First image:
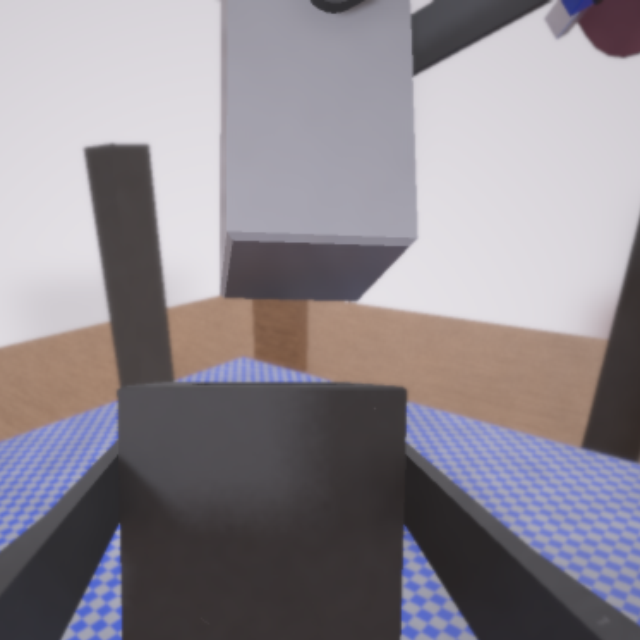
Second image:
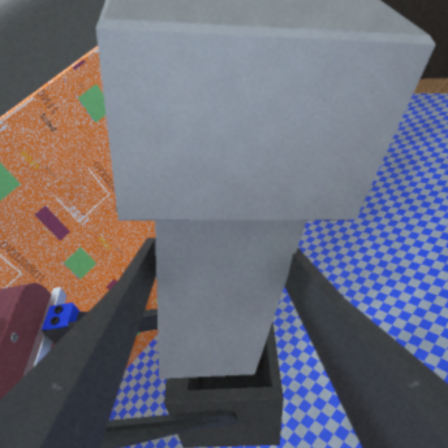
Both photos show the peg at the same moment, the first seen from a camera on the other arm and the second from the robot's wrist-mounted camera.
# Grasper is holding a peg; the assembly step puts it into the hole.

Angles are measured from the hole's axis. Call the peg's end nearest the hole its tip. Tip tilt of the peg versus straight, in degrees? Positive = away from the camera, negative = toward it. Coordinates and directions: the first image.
-10°

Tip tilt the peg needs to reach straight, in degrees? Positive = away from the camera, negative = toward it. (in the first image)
+10°

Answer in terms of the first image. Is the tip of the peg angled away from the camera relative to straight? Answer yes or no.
no

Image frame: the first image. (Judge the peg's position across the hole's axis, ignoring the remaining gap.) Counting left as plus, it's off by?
-7 mm

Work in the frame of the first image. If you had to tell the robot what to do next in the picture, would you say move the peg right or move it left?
I'd say move it left.

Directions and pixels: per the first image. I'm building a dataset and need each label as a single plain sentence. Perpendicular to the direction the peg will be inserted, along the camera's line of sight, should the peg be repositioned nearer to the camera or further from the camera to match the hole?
It should be repositioned further from the camera.

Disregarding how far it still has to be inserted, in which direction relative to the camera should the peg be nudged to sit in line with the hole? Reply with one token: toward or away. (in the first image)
away

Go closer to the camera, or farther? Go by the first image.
Farther.
